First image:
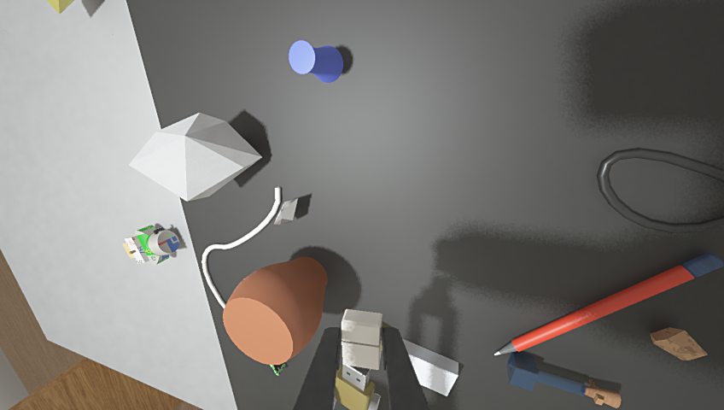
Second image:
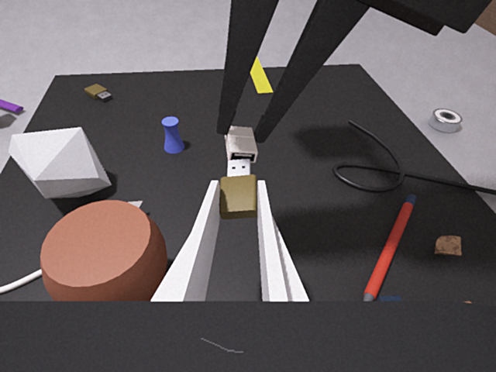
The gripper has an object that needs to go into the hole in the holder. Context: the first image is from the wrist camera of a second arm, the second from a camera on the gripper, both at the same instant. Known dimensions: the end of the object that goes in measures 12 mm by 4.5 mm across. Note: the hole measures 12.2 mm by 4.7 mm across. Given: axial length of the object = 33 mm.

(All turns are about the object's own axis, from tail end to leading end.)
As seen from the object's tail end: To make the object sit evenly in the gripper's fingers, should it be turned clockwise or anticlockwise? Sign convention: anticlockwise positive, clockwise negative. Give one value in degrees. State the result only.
-8
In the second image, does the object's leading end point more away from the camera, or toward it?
Away
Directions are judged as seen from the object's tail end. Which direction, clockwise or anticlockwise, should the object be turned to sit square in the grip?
Clockwise
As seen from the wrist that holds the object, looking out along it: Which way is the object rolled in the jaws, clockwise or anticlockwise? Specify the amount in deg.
Anticlockwise, 8 deg
